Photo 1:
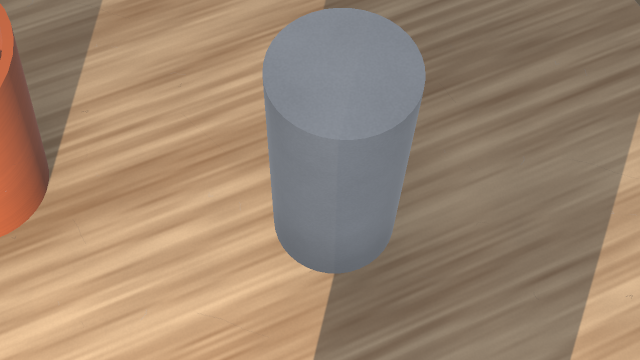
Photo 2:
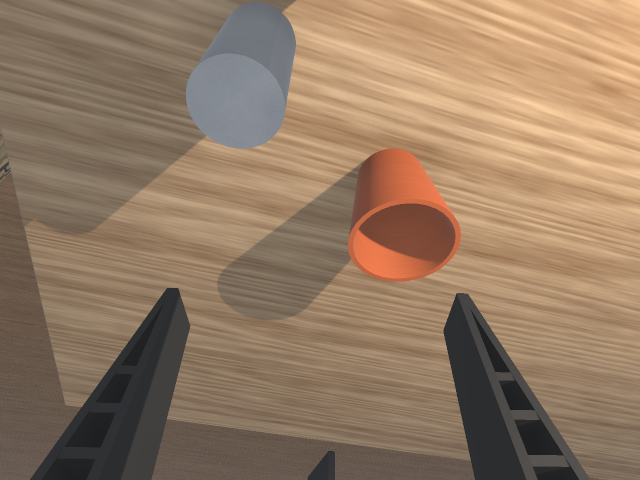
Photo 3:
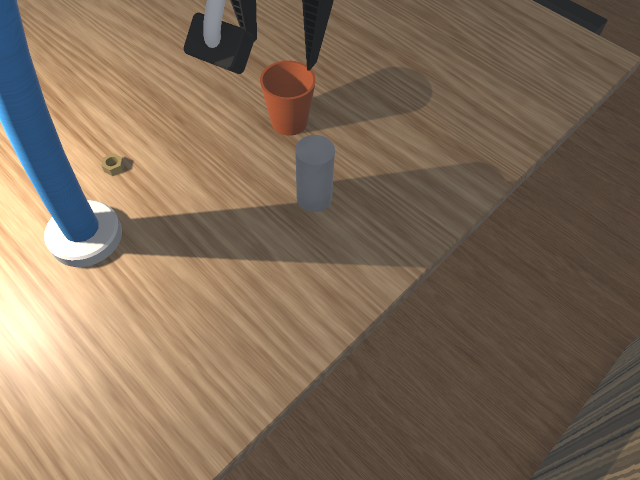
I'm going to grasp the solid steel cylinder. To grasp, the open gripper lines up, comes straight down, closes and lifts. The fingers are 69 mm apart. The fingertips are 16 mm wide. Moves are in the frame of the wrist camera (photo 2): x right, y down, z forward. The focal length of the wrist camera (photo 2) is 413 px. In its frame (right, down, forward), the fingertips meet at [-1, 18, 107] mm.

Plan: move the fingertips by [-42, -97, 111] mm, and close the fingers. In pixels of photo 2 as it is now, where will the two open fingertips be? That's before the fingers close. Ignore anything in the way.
[174, 91] and [304, 93]

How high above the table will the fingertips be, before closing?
74 mm

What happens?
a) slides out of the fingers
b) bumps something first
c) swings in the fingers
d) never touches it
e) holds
e

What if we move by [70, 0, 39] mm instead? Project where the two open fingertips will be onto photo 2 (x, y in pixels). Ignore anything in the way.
[416, 289] and [611, 293]

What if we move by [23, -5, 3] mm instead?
[273, 285] and [530, 290]

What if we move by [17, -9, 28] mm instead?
[264, 267] and [475, 271]

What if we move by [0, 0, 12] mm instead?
[197, 301] and [436, 305]

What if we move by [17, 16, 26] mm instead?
[262, 342] and [475, 346]

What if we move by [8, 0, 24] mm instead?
[233, 295] and [450, 299]
